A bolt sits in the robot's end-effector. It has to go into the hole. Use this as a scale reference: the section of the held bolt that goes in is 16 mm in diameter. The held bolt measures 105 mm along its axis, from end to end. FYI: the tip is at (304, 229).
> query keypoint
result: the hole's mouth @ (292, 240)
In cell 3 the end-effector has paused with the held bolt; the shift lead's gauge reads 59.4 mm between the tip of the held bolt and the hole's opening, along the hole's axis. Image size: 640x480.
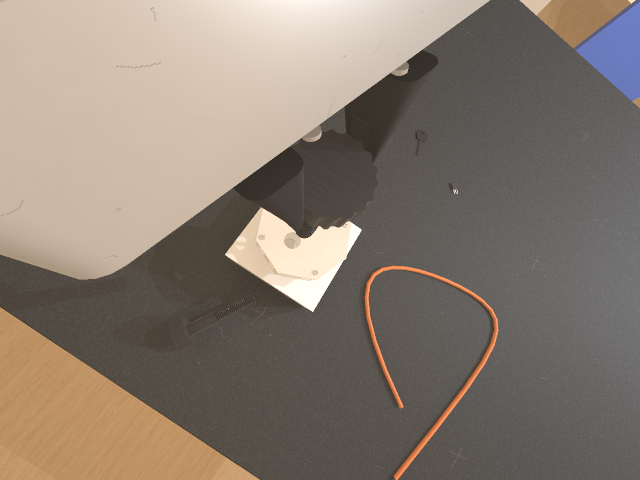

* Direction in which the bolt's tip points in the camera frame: [-0.17, 0.17, 0.97]
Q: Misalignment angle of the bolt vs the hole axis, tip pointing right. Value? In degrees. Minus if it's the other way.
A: 2.8
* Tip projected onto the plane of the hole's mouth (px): (295, 242)
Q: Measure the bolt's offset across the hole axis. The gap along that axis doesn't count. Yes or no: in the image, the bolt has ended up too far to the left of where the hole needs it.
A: No
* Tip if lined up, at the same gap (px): (300, 227)
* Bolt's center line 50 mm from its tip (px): (313, 212)
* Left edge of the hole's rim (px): (283, 240)
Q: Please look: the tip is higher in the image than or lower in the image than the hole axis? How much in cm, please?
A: Lower, 0.14 cm
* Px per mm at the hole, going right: 1.0
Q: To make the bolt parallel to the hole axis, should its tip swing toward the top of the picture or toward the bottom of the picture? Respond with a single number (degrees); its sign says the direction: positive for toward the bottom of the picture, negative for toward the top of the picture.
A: 1.0
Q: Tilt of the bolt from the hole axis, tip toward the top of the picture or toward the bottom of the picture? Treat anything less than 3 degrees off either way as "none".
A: none
